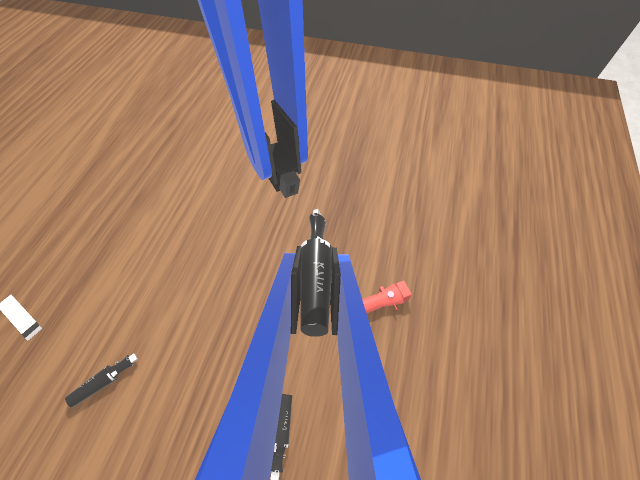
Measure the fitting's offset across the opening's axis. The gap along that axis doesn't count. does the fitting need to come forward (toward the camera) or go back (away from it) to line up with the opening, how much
back, 1.5 mm
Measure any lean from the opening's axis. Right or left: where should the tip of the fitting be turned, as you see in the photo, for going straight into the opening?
left
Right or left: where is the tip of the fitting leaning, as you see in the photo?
right
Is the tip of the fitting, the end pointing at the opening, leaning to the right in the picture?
Yes
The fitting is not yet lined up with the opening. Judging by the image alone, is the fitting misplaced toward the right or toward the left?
Toward the right
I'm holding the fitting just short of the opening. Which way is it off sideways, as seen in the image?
Right.
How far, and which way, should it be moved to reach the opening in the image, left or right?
3.9 mm left
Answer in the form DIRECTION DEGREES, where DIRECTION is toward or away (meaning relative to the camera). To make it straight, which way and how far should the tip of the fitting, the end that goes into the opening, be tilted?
toward 24
